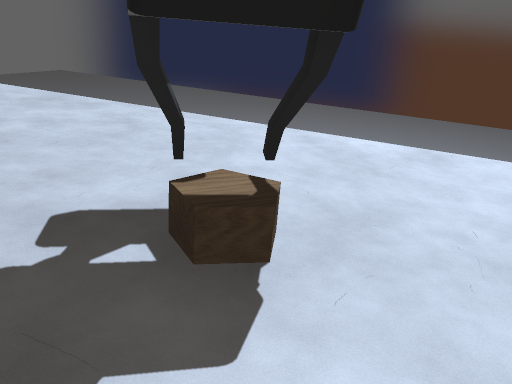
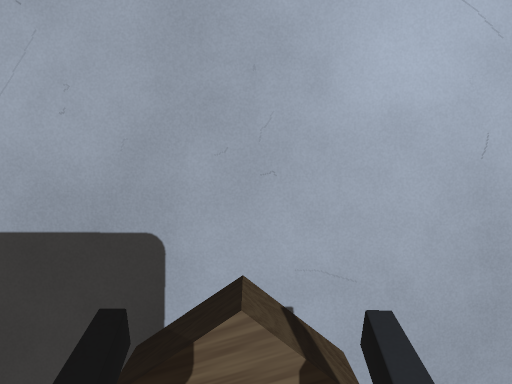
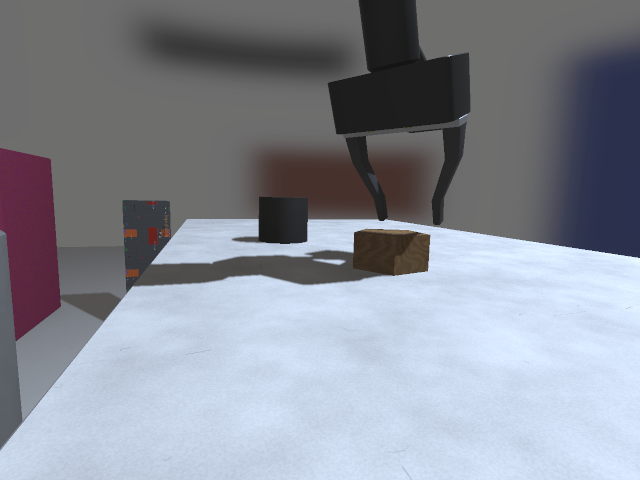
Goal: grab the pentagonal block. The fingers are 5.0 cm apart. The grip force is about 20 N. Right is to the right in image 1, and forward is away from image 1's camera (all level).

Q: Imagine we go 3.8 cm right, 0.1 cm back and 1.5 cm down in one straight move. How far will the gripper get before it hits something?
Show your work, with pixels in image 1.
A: Path of the gripper's tip: (224, 155) to (284, 183)
Height above the table: 4.1 cm to 2.5 cm
After 2.1 cm, a finger hits the pentagonal block at (206, 173).
Answer: About 2.1 cm
